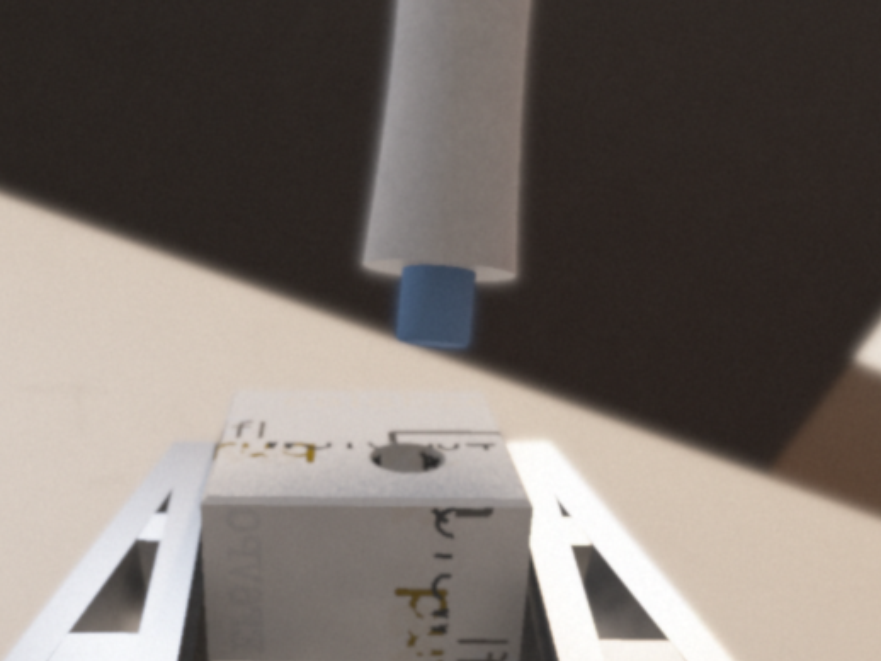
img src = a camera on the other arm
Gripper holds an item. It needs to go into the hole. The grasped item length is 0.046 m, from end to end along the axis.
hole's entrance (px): (407, 457)
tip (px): (432, 344)
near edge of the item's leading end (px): (433, 341)
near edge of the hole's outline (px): (406, 473)
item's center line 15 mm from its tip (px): (449, 157)
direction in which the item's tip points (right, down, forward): [-0.09, 1.00, 0.03]
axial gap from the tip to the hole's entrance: 11.4 mm
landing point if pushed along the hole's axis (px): (425, 473)
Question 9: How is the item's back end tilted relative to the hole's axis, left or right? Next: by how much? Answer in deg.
2.6° right
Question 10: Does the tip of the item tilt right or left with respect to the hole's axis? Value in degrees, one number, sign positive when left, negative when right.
+2.6
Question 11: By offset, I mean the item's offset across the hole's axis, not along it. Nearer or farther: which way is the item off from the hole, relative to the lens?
Nearer
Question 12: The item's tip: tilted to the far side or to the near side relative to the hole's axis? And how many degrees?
21.8° to the near side
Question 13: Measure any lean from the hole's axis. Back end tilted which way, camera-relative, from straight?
Away from the camera.
